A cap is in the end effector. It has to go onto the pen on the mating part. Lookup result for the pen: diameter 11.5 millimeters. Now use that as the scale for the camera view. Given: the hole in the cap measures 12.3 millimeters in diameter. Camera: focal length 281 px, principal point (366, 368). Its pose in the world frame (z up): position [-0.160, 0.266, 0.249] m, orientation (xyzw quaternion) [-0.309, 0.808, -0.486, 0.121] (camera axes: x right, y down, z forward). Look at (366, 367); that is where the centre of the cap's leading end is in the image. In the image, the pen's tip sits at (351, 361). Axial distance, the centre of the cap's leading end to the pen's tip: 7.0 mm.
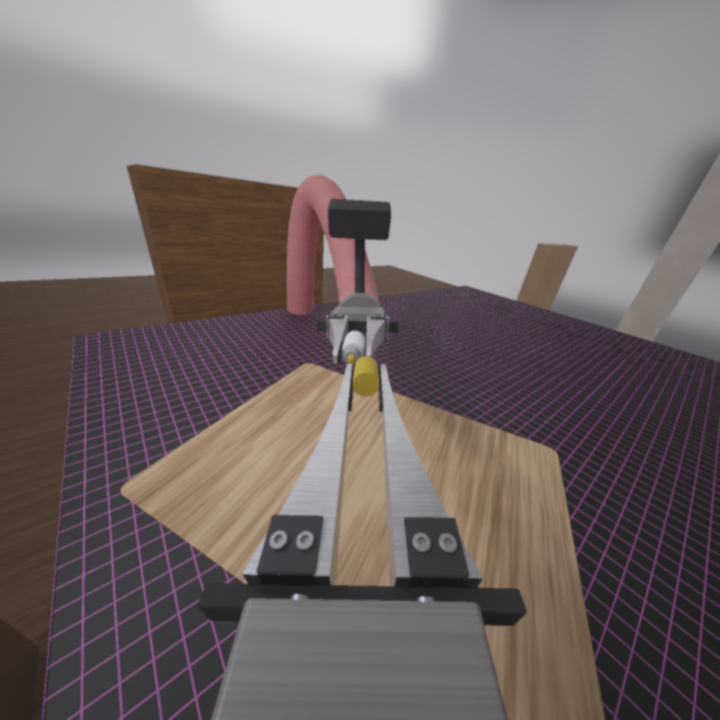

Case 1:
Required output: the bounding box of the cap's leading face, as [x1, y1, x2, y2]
[355, 356, 377, 377]
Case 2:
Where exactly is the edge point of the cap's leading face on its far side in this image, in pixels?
(365, 377)
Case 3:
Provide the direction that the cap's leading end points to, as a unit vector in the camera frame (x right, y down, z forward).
[0.01, -0.33, 0.94]
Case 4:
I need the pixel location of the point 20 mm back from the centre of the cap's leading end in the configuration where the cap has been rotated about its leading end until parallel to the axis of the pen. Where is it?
(366, 377)
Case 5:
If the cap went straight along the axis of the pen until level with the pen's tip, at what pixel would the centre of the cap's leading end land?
(366, 363)
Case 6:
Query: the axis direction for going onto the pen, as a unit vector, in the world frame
[0.59, -0.79, -0.18]
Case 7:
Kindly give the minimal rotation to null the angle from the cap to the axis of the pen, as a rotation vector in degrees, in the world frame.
[0, 0, 0]
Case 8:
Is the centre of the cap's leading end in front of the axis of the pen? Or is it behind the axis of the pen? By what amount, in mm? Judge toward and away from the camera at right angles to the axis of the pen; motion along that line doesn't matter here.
Behind, 0.4 mm
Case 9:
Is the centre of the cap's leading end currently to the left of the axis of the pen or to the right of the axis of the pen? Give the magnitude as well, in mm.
Right, 10.7 mm
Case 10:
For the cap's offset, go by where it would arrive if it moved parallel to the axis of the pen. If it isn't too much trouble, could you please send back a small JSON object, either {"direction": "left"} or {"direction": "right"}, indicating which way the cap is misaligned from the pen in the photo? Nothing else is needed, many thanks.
{"direction": "right"}
